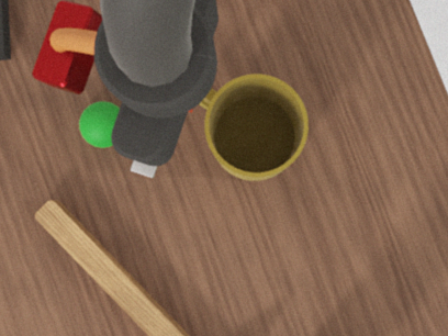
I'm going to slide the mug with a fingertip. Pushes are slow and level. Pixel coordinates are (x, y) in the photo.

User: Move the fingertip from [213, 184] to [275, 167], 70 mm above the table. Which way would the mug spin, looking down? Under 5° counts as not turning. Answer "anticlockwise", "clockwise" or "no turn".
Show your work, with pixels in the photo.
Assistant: In the photo, it goes mostly right.
The center of mass is at [249, 128].
The push's line passes below the center of mass.
Pushing right, below the center of mass, turns it counterclockwise.
Answer: anticlockwise
